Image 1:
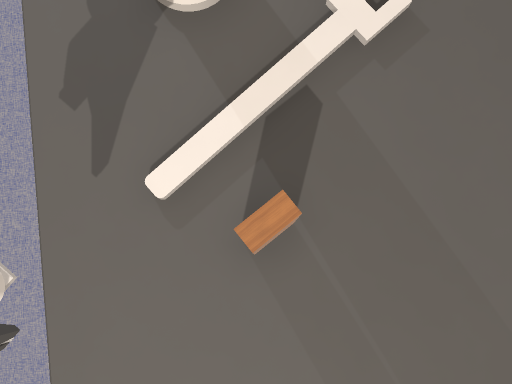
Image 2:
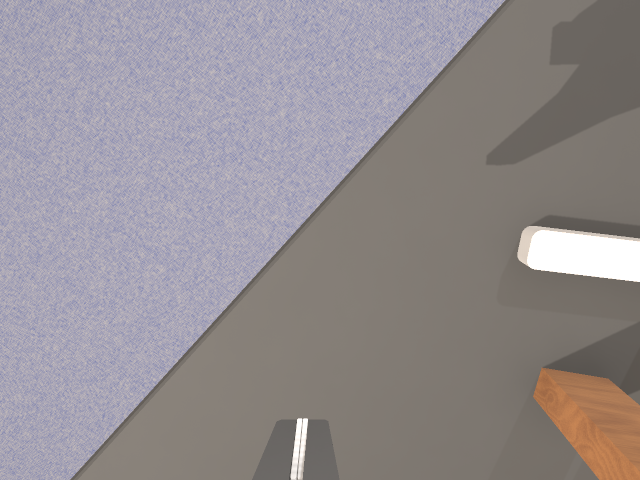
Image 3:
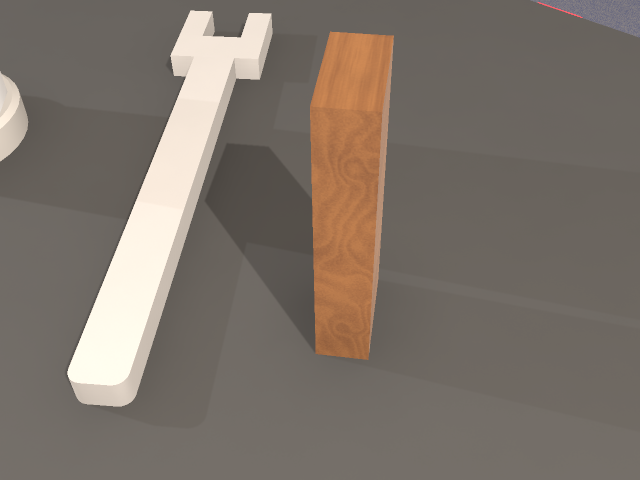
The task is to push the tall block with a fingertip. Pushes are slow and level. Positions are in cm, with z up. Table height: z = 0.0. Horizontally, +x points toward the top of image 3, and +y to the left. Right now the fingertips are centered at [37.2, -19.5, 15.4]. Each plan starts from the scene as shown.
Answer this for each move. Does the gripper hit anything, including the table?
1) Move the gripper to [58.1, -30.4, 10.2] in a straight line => Yes
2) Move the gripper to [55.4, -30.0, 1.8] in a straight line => Yes
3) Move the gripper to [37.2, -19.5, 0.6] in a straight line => No
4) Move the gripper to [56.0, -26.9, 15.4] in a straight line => No
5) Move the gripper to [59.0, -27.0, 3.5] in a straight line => Yes
